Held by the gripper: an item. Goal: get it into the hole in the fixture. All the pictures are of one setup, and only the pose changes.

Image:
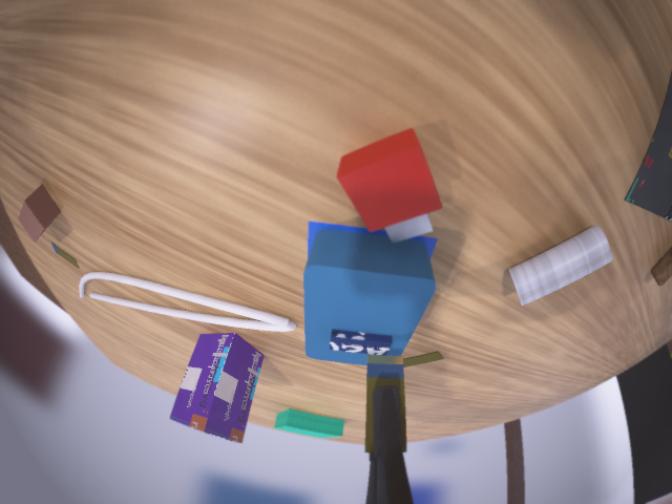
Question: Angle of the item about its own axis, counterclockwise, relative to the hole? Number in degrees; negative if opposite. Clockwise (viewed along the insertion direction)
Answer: 1.0
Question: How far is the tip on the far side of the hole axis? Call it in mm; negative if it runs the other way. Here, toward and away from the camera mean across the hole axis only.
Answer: 1
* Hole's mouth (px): (359, 346)

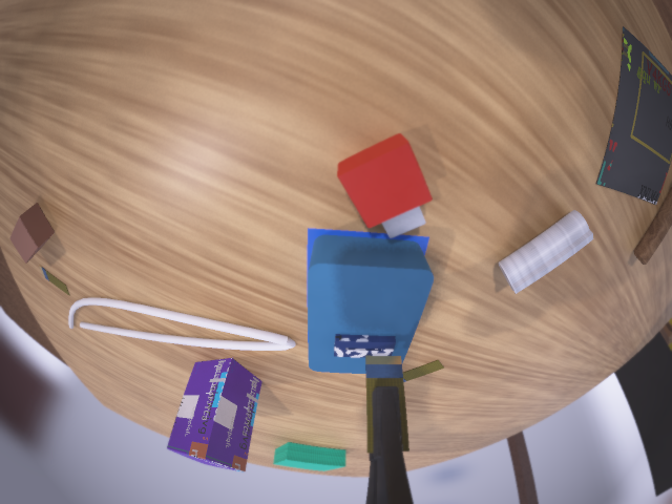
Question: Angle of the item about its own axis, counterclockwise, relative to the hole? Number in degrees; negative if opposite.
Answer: 0.0
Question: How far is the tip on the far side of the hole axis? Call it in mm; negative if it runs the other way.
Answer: 2
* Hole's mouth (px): (364, 350)

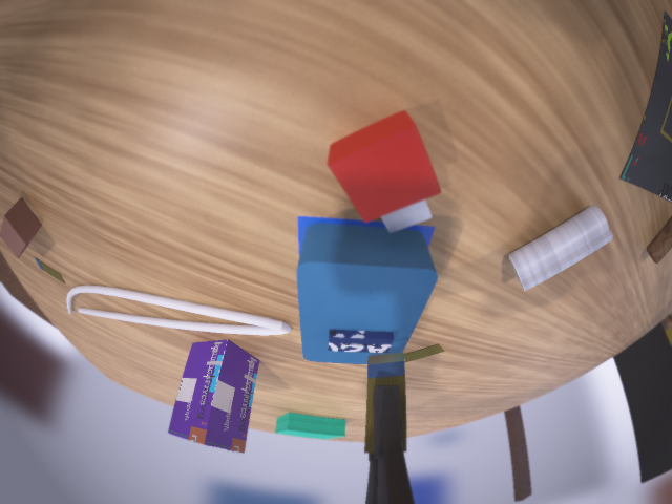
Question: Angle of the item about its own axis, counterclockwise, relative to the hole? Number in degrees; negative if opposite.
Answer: 21.7
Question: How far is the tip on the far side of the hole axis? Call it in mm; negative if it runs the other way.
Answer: 6
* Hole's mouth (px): (360, 345)

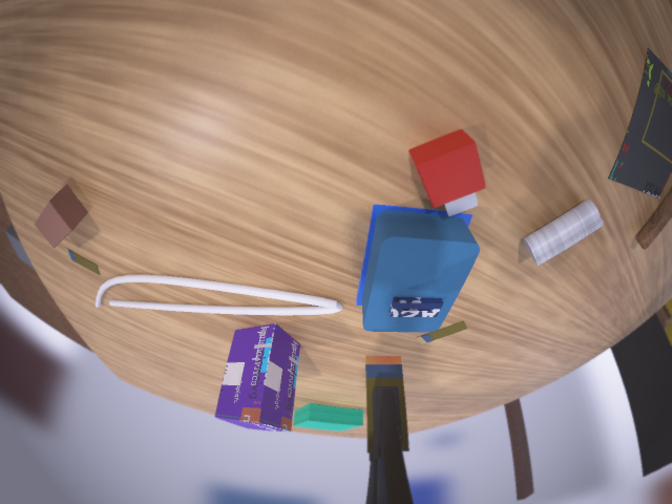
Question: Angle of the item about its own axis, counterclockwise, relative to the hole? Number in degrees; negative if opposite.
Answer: 0.0
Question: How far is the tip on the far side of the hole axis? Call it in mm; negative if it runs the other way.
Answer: -7
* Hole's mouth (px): (416, 310)

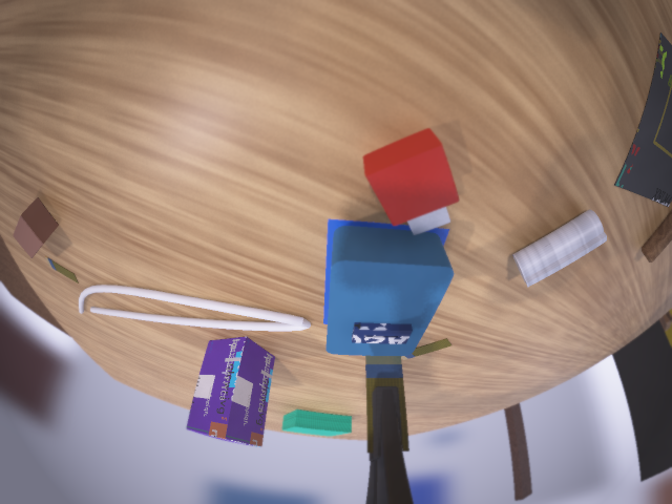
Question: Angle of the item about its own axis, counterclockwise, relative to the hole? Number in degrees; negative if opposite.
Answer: 0.0
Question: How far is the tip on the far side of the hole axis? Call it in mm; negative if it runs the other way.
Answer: 0
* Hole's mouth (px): (381, 337)

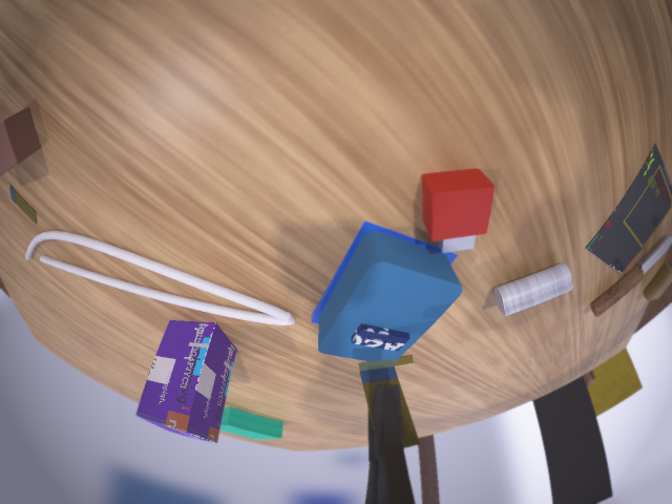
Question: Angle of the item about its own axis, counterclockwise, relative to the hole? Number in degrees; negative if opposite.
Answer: 18.0
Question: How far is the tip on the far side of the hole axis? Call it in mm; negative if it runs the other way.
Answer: -2
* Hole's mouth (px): (381, 341)

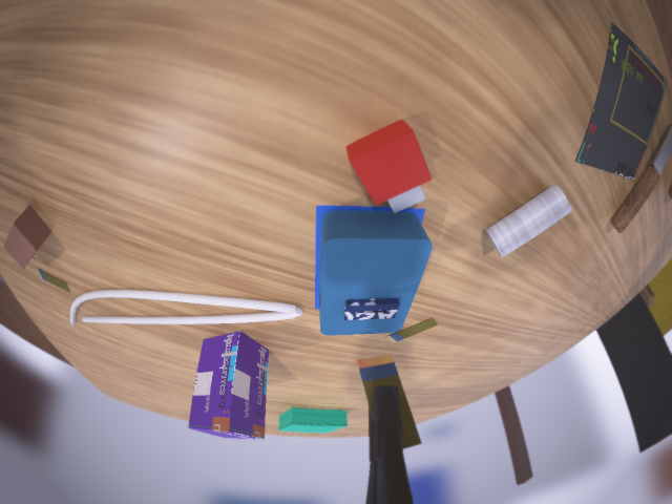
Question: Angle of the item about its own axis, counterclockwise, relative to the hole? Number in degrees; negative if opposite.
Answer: 0.0
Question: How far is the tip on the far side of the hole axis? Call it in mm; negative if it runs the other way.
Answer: -1
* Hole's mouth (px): (371, 312)

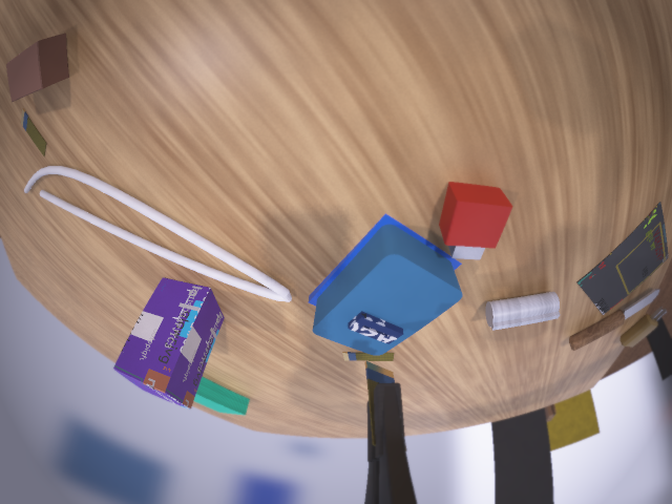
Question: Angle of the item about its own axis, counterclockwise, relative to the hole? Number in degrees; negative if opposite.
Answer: -0.1
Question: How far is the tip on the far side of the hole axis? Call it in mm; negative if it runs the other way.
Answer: 2
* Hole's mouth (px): (376, 331)
